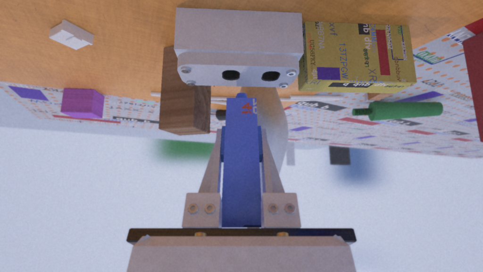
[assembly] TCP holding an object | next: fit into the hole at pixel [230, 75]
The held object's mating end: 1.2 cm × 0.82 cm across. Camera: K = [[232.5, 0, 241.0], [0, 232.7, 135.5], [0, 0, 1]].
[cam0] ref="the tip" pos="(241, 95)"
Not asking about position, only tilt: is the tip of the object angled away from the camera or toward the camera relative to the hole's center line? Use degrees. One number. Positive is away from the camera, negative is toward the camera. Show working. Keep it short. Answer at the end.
If it were straight, the object would be seen about 70° from end-on
It's seen about 70° from end-on
Its back end leans 70 - 70 = 0°
Answer: 0
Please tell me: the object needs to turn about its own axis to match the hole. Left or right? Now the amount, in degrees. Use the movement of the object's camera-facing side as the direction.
3° right
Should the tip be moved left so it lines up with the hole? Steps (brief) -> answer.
Tip at (241, 95), hole at (230, 75)
Gap along the axis ≈ 7.7 mm
Pushed straight in, it lands at (241, 84)
Its miss has a component of 10.5 px right
Scale that way ≈ 1.55 px/mm
Offset = 10.5 / 1.55 = 6.8 mm
Answer: Yes
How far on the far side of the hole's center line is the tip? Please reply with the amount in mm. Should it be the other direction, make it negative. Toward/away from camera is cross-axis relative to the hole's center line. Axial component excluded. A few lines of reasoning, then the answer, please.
Tip at (241, 95), hole at (230, 75)
Gap along the axis ≈ 7.7 mm
Pushed straight in, it lands at (241, 84)
Its miss has a component of 8.6 px away from the camera
Scale that way ≈ 0.64 px/mm
Offset = 8.6 / 0.64 = 13.4 mm
Answer: +13.4
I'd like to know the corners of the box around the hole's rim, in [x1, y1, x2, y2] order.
[223, 70, 238, 80]
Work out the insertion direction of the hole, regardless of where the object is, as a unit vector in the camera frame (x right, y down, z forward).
[0.00, -0.98, 0.18]
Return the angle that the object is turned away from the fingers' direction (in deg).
25
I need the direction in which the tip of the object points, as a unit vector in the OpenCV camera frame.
[0.00, -0.98, 0.18]
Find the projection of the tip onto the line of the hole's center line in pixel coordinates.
(230, 87)
